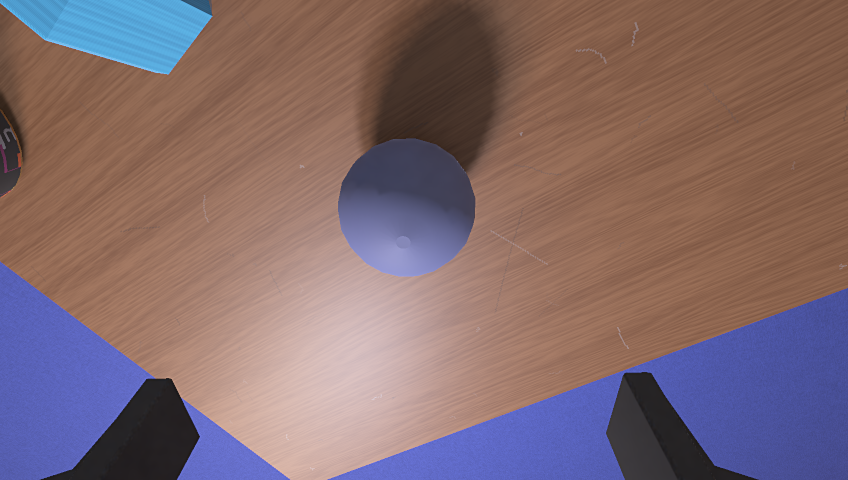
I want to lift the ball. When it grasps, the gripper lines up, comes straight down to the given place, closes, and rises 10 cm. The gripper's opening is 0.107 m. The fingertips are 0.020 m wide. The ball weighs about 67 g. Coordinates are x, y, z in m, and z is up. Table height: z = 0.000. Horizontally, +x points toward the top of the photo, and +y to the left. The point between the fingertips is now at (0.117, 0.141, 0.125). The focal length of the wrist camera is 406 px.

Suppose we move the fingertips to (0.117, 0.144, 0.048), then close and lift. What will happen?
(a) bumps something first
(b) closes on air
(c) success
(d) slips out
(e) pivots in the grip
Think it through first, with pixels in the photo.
Open fingertips: (277, 251) and (535, 245)
Their height above the table: 0.048 m
Way in: clear.
The fingers overlap it by 0.011 m from their tips.
They meet a corner or a slope.
That's too steep for friction to hold.
Answer: d

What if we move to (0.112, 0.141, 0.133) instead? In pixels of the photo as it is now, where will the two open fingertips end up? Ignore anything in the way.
(177, 450) and (621, 447)

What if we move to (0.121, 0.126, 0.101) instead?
(276, 331) and (637, 326)

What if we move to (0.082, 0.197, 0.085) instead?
(123, 380) and (402, 376)

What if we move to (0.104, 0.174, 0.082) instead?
(169, 331) and (464, 326)
